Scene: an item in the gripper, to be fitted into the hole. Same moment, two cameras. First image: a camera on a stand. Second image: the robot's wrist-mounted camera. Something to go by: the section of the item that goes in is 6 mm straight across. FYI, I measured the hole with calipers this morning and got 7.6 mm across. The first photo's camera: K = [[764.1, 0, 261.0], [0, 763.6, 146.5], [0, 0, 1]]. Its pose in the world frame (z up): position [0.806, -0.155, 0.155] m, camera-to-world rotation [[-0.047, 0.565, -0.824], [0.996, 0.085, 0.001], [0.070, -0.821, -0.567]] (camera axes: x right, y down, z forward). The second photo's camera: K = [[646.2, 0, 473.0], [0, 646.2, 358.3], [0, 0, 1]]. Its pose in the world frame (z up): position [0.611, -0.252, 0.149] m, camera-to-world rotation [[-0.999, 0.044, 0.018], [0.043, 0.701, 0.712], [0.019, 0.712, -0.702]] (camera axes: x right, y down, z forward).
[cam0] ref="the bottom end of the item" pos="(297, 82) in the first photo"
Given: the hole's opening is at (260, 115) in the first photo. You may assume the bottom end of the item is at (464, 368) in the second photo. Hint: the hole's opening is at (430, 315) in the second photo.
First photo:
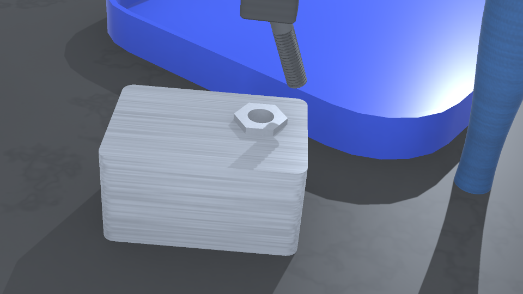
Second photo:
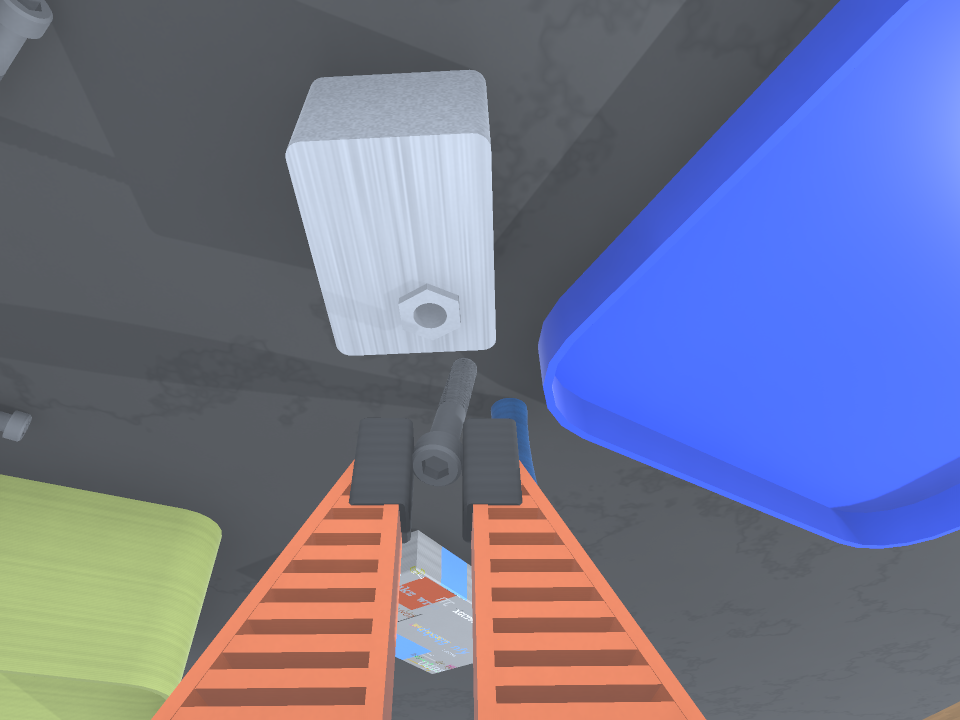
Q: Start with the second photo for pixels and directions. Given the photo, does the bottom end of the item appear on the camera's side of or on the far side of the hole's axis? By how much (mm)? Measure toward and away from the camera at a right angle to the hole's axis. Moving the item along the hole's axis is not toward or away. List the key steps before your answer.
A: The second photo: tip at (464, 368), hole at (430, 315)
The first photo: tip at (297, 82), hole at (260, 115)
Let g be the gap along the axis, d the offset away from the second photo's camera, and s the offset to the right in the second photo
s ≈ 7.9 mm
In the second photo it looks 11.5 mm out along the axis: 0.66 g + 0.75 d - 0.03 s = 11.5
In the first photo it looks 9.5 mm across the axis (right is positive): 1.0 d + 0.09 s = 9.5
Solving: g = 7.8 mm, d = 8.8 mm
Answer: 8.8 mm to the far side
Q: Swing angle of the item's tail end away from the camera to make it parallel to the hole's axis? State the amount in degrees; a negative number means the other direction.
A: 17
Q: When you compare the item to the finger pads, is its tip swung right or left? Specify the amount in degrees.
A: 9° right
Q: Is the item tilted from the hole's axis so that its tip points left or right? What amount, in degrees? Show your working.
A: Tip at (464, 368)
30 mm back along its center line: (441, 446)
If it were straight, that would be at (466, 480)
The difference has a component of 25.2 px left
At about 5.27 px/mm, that's 25.2 / 5.27 = 4.8 mm
Its tail end leans asin(4.8 / 30) = 9° that way, so its tip points right
Answer: 9° right
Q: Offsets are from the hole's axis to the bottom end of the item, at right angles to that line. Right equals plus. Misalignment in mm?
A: 7.9 mm
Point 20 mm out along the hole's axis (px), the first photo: (266, 53)
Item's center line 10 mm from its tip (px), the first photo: (289, 54)
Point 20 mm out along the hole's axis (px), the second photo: (427, 381)
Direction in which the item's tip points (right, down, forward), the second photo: [0.13, -0.47, 0.87]
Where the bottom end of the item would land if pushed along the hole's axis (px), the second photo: (464, 344)
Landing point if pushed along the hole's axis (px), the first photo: (294, 105)
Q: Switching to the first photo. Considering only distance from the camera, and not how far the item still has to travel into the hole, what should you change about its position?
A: Move it closer to the camera
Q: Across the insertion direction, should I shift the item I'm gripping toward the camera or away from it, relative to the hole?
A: I should shift it toward the camera.
